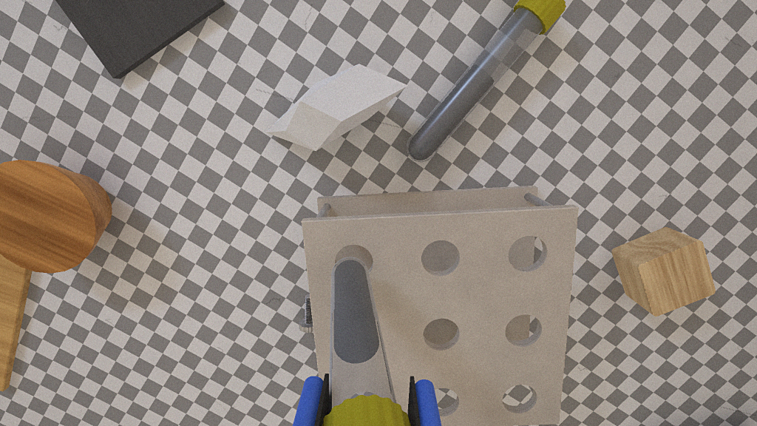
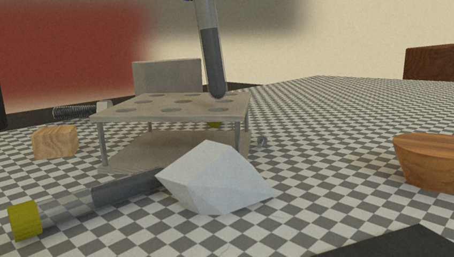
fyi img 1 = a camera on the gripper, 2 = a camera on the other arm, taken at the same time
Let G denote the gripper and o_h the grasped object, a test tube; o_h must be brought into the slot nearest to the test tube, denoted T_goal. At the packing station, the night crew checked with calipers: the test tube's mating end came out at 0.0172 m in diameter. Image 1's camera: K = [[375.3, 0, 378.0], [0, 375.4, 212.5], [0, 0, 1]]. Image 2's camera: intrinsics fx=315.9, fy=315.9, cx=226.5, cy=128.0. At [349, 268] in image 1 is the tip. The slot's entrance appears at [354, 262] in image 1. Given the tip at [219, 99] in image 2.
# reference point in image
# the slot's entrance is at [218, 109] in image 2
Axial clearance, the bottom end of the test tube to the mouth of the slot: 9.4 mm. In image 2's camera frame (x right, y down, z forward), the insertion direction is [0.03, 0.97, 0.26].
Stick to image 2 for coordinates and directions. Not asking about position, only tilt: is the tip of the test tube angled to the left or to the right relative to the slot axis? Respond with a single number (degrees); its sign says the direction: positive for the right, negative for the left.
6

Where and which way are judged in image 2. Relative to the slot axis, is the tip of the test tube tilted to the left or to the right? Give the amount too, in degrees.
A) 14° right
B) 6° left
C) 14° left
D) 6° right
D

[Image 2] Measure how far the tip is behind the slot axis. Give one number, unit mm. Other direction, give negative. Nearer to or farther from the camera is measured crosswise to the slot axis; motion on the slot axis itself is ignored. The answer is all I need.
-2

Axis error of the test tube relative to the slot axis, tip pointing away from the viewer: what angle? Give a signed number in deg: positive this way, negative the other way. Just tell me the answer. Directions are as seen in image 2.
-2

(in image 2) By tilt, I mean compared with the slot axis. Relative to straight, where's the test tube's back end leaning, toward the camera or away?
It's leaning away from the camera.
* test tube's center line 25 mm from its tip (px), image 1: [351, 293]
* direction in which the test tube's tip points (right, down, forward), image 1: [-0.11, -0.27, 0.96]
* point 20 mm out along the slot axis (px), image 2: [217, 87]
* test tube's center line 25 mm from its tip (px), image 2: [214, 70]
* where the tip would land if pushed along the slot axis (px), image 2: [219, 109]
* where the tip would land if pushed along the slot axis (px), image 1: [350, 260]

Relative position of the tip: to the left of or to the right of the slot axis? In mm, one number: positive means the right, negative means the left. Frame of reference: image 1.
-2

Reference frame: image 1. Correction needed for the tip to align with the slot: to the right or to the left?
right
